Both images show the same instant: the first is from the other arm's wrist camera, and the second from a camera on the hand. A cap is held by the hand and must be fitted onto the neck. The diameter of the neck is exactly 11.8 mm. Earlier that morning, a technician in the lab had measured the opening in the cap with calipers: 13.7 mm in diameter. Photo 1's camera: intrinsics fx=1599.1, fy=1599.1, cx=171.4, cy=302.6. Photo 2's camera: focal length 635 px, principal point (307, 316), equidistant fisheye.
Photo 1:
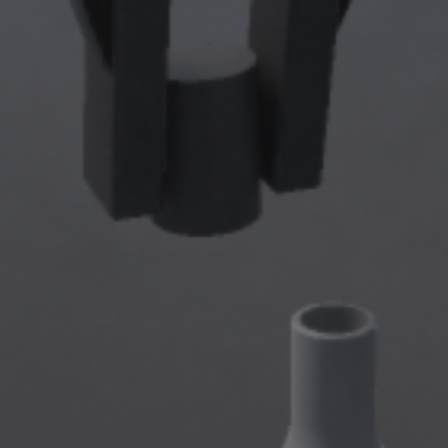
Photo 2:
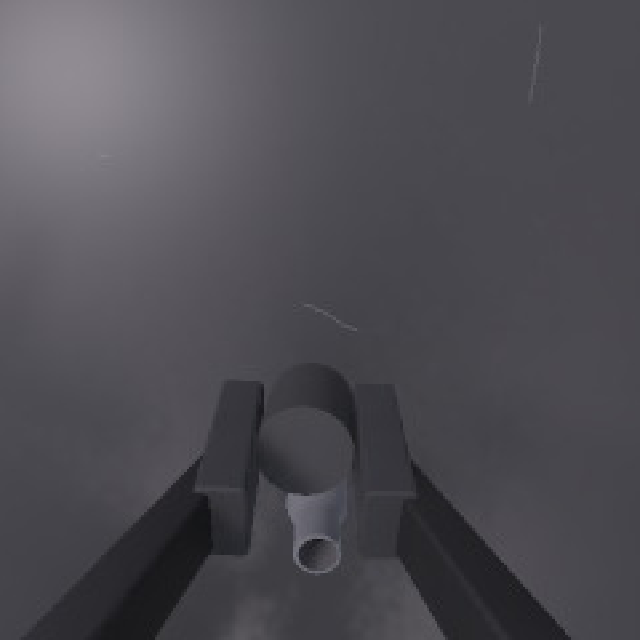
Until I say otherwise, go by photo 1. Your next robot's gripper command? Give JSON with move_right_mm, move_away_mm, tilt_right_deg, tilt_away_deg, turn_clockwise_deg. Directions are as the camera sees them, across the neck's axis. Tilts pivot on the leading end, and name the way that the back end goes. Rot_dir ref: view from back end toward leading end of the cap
{"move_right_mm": 18.8, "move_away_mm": -36.0, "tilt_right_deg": 2, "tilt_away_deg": 3, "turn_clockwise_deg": 0}

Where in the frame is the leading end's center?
(206, 213)

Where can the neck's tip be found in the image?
(334, 319)

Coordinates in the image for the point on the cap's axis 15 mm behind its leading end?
(201, 125)

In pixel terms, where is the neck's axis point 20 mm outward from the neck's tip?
(335, 183)

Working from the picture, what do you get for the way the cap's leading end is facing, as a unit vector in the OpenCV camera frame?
[0.06, 0.89, 0.46]

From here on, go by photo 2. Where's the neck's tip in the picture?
(317, 555)

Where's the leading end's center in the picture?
(311, 401)

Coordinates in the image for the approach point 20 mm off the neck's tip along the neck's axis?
(318, 603)

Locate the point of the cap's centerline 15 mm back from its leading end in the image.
(307, 429)

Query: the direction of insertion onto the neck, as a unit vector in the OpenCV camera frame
[0.01, -0.20, 0.98]

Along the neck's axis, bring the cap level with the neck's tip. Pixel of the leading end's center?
(311, 398)

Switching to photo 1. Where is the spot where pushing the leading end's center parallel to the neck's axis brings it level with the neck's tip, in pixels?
(206, 225)
